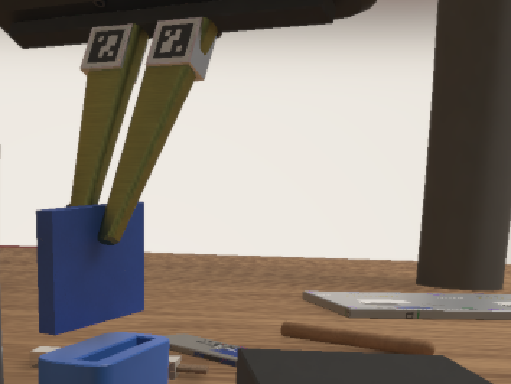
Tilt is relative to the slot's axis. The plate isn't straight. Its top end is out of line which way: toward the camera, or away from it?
toward

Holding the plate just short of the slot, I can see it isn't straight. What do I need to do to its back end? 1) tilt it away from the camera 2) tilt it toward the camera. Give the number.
1

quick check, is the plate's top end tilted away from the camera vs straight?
no

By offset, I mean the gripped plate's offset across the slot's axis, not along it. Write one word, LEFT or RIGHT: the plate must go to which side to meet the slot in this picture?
RIGHT

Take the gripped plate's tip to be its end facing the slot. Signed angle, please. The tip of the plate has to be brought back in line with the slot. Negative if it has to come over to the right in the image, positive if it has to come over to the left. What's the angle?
2°
